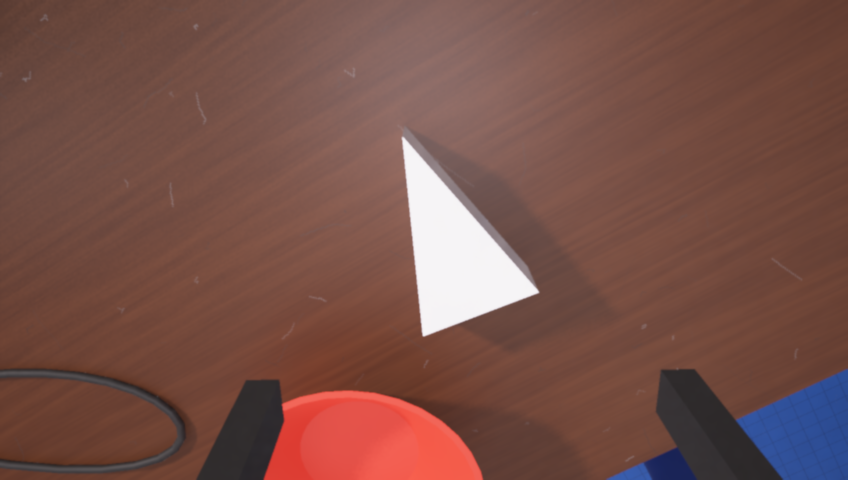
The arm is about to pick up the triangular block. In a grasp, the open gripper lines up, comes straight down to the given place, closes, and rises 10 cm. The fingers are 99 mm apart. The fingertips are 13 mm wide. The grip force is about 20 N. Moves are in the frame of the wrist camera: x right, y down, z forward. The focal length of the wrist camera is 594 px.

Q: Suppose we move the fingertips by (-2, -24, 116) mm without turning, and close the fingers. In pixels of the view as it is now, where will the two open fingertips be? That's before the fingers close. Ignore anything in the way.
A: (337, 277) and (552, 271)

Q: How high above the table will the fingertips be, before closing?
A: 22 mm

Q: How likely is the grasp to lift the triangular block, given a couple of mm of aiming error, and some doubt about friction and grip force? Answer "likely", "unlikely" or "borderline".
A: likely

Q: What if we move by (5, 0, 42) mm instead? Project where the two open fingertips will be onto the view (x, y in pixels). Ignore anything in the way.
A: (326, 363) and (620, 355)

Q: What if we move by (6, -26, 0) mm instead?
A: (304, 296) and (676, 287)

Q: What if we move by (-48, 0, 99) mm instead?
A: (227, 335) and (455, 330)
